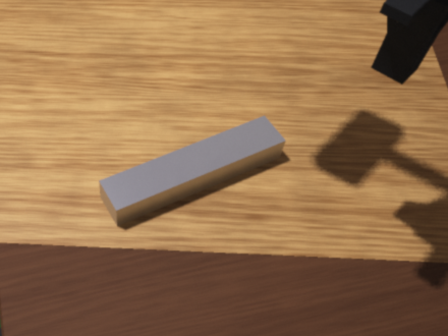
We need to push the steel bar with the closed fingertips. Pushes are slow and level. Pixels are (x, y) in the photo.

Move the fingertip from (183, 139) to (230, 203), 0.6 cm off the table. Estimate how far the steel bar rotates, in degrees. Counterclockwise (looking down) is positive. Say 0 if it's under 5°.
-43
